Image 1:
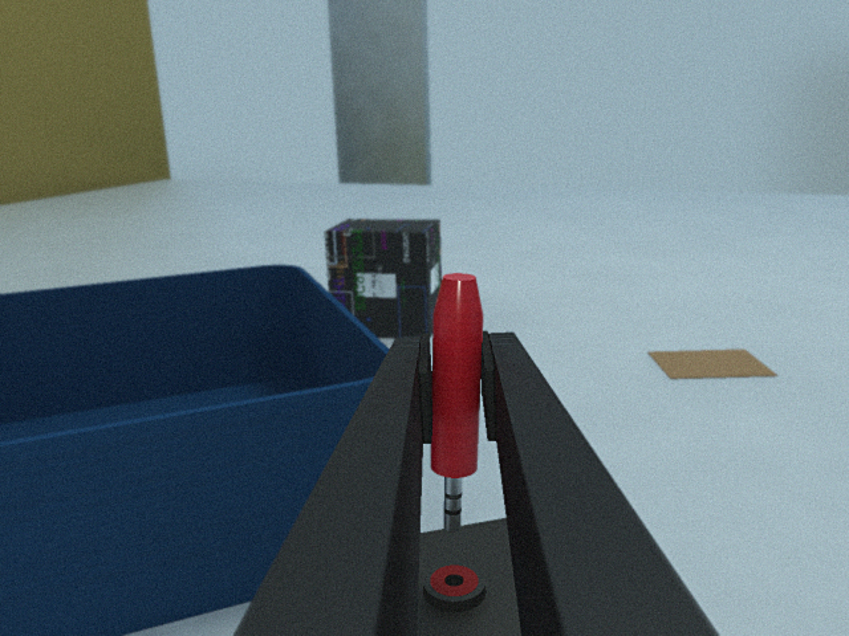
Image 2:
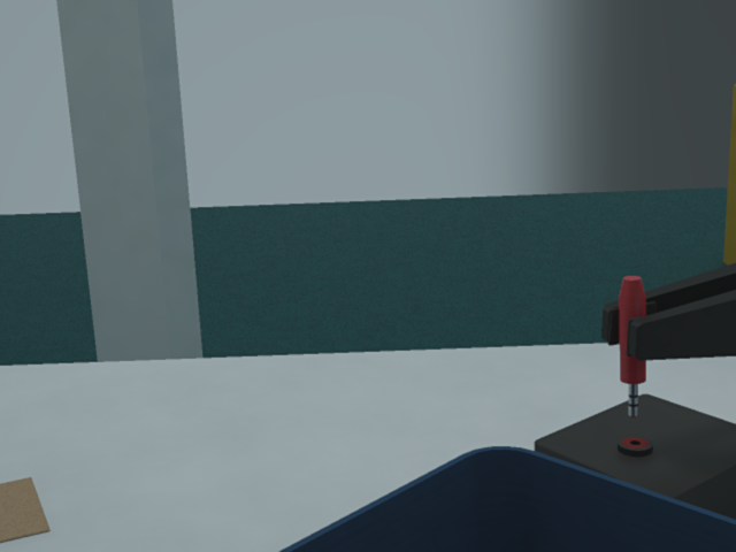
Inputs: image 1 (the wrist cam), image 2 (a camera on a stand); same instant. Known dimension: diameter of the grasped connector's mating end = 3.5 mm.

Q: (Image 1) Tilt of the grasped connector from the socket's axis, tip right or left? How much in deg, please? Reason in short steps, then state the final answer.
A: Tip at (452, 529)
50 mm back along its center line: (459, 288)
If it were straight, that would be at (447, 289)
The difference has a component of 12.1 px right
At about 5.52 px/mm, that's 12.1 / 5.52 = 2.2 mm
Its tail end leans asin(2.2 / 50) = 3° that way, so its tip points left
=> left, 3 deg
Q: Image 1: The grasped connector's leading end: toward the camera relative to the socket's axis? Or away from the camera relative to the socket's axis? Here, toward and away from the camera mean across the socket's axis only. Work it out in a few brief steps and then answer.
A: Image 1: tip at (452, 529), socket at (454, 580)
Image 2: tip at (633, 416), socket at (635, 442)
Let g be the gap along the axis, d the offset away from image 1's camera, and s the offset to the right in image 1
s ≈ -0.2 mm
In image 1 it looks 9.7 mm out along the axis: 0.8 g + 0.61 d = 9.7
In image 2 it looks 9.6 mm out along the axis: 0.91 g - 0.25 d + 0.34 s = 9.6
Solving: g = 11.0 mm, d = 1.4 mm
=> away
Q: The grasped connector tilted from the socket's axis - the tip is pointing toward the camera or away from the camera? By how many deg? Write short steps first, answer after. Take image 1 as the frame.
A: Tip at (452, 529)
50 mm back along its center line: (459, 288)
If it were straight, that would be at (447, 289)
The difference has a component of 1.3 px away from the camera
At about 1.42 px/mm, that's 1.3 / 1.42 = 0.9 mm
Its tail end leans asin(0.9 / 50) = 1° that way, so its tip points toward the camera
=> toward, 1 deg
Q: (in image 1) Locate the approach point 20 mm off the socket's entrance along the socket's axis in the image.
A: (452, 493)
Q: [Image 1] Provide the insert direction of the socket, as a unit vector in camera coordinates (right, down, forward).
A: [0.03, 0.95, 0.30]
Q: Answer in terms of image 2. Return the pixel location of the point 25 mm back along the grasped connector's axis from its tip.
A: (632, 351)
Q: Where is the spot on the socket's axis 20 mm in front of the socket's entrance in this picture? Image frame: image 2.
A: (637, 392)
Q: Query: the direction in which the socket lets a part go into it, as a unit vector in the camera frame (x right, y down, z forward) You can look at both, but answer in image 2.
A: [0.04, 0.96, 0.28]
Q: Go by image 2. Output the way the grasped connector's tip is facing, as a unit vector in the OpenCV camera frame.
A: [0.07, 0.97, 0.25]
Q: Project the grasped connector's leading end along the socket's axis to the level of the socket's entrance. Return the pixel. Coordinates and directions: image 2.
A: (632, 444)
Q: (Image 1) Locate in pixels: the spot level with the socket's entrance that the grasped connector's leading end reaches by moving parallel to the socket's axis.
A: (452, 576)
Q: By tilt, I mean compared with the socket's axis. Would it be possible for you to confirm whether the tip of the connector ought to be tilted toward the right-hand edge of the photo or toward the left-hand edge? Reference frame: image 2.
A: It ought to be tilted toward the left-hand edge.
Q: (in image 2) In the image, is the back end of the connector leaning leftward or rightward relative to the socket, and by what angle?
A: Leftward, 2°
